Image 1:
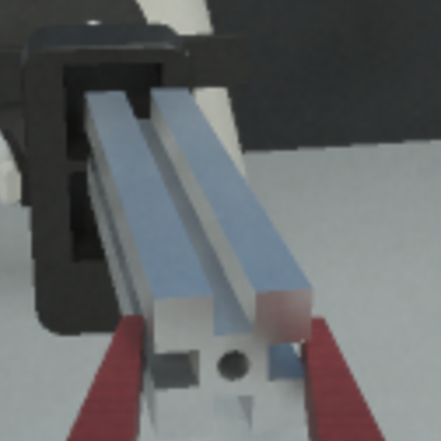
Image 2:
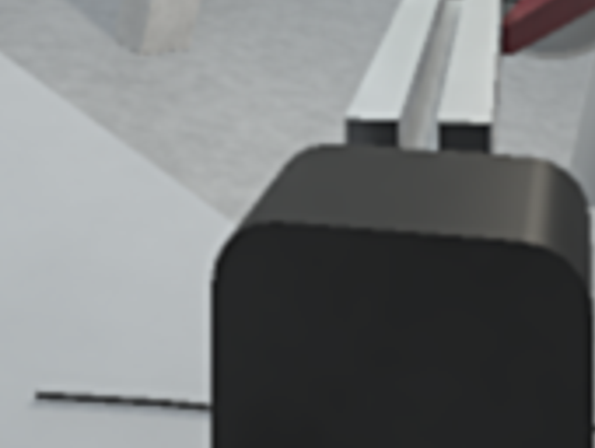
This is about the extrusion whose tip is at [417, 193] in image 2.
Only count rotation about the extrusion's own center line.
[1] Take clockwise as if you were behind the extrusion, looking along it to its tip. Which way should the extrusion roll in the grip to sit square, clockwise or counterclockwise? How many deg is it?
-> 0 deg
